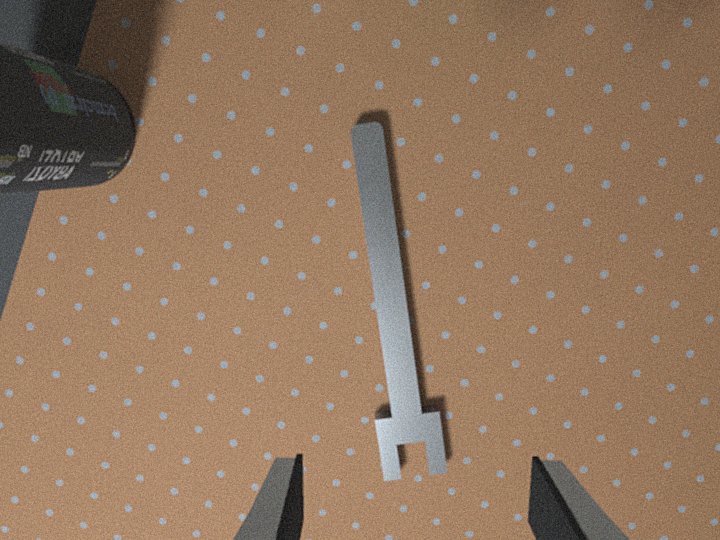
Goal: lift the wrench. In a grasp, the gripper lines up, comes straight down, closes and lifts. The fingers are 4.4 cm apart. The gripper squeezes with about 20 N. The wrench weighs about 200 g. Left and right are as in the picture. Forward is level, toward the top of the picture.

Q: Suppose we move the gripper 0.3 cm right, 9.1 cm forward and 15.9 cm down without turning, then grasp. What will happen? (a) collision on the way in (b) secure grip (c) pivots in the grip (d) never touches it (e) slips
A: d

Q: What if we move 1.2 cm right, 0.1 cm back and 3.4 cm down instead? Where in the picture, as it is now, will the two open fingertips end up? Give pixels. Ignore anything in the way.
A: (365, 411) and (537, 413)
